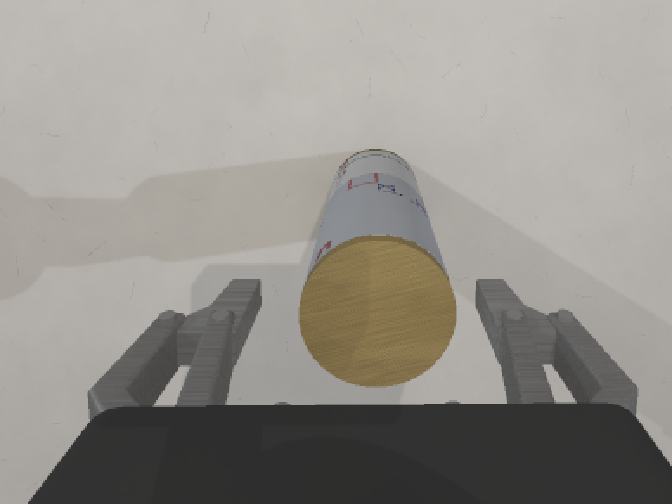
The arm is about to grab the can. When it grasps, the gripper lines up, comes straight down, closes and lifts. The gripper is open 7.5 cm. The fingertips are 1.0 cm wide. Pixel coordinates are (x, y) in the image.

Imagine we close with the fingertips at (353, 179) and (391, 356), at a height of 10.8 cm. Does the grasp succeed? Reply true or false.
true
